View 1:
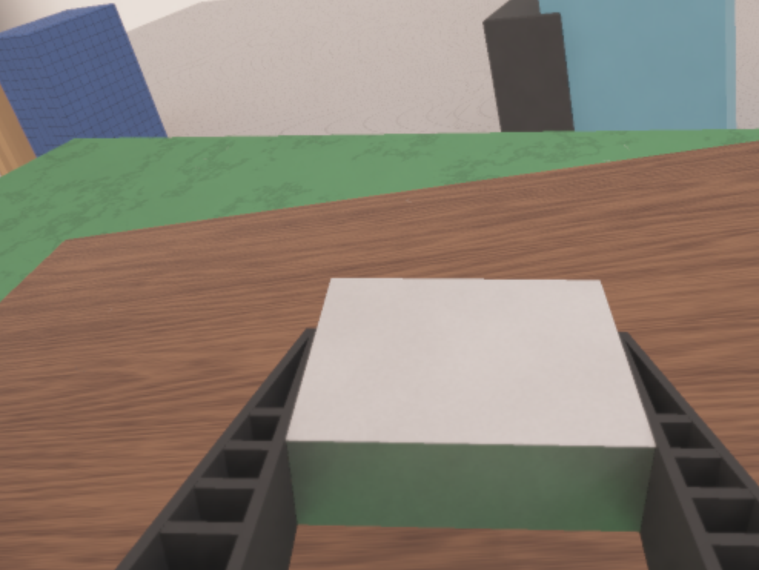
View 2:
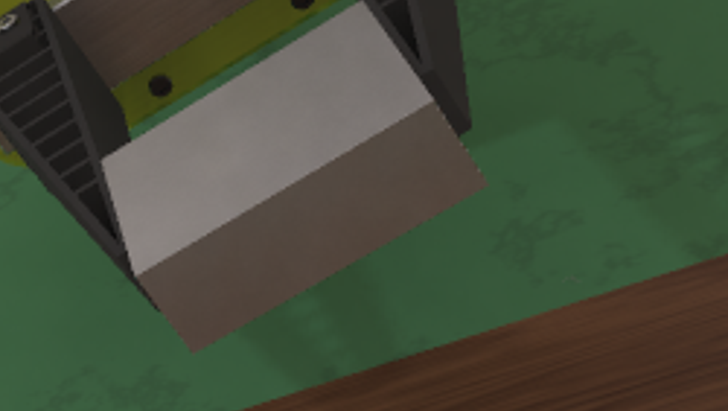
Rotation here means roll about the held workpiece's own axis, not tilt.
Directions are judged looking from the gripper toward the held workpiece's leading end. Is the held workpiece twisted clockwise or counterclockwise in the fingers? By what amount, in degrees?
0°
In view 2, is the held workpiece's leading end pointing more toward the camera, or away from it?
toward
